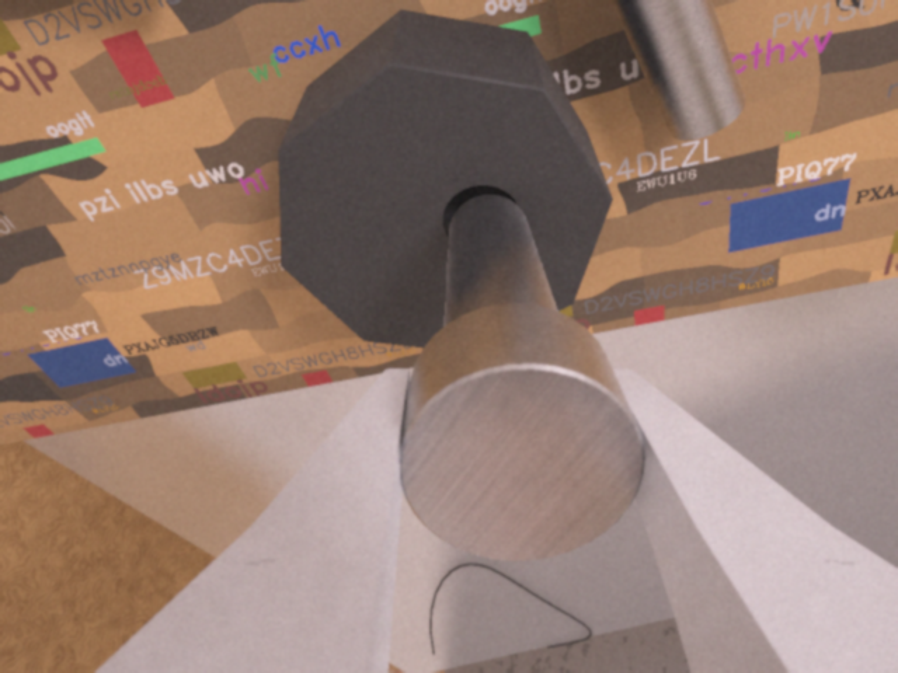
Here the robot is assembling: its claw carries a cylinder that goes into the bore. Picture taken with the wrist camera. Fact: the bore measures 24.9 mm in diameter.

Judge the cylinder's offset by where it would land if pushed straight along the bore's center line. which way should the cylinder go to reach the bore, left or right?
left
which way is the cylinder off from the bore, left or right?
right
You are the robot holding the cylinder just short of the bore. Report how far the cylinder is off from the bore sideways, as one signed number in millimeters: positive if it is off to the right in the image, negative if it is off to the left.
+1.9 mm
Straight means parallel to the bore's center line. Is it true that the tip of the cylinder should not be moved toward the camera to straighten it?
No
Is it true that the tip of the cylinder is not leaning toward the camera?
Yes
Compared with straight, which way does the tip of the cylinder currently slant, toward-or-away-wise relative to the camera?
Away from the camera
